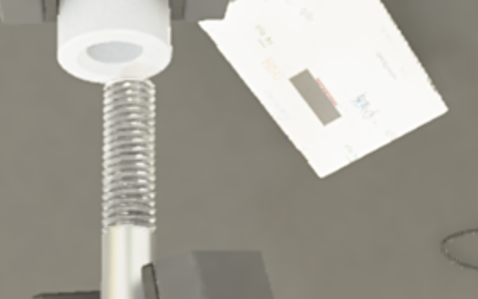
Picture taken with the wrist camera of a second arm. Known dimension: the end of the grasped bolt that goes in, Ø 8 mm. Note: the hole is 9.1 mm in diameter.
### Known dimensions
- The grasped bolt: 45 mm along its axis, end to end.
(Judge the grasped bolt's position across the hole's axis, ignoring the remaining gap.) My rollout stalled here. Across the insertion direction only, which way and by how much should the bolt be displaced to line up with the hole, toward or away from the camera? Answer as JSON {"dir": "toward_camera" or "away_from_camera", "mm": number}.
{"dir": "toward_camera", "mm": 1}

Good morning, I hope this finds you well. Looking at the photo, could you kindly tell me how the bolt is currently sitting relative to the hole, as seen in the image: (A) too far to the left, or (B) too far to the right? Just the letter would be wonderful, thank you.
B

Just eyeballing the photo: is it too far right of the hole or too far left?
It's too far right.

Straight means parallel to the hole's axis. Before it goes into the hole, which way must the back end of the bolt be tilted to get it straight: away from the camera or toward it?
The back end must be tilted 2.6° toward the camera.
